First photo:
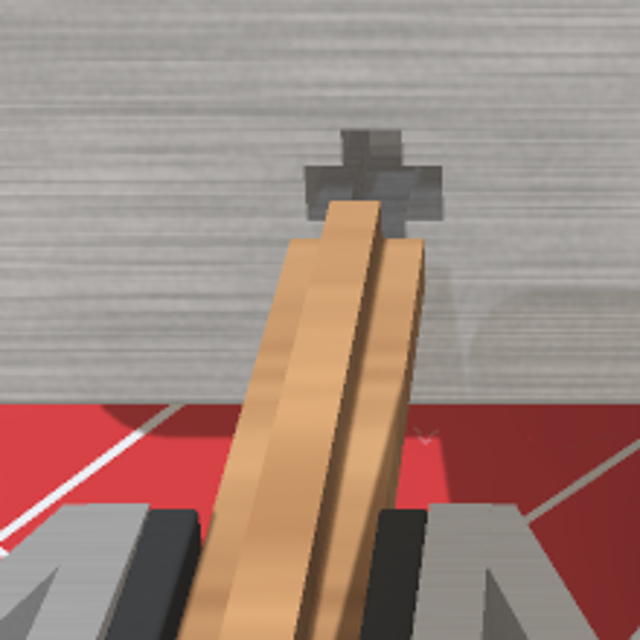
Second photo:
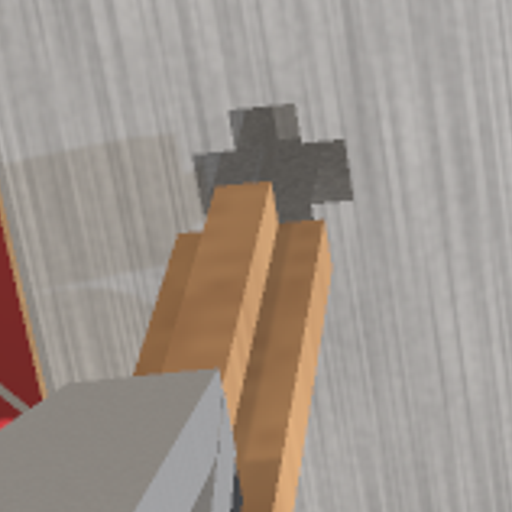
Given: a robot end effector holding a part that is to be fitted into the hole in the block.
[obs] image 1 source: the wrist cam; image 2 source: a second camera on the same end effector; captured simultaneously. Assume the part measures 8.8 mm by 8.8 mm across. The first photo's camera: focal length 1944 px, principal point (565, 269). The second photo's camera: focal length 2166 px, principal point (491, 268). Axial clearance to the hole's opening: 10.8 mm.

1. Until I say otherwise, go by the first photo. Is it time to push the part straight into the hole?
Yes. It's lined up and straight, so push it straight in.
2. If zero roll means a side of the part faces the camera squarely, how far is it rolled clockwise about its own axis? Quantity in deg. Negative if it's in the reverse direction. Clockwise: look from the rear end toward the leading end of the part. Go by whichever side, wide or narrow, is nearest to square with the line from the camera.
-13
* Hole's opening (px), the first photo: (374, 193)
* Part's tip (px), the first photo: (358, 259)
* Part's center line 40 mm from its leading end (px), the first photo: (283, 622)
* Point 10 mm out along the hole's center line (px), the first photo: (361, 253)
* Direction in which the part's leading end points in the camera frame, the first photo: [0.00, -0.44, 0.90]
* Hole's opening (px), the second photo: (273, 177)
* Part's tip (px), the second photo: (255, 249)
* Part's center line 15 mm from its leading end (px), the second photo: (227, 370)
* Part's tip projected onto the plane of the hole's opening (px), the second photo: (272, 176)
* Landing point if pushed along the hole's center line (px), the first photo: (373, 193)
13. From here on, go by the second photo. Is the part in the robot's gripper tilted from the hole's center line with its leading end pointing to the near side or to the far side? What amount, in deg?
0°
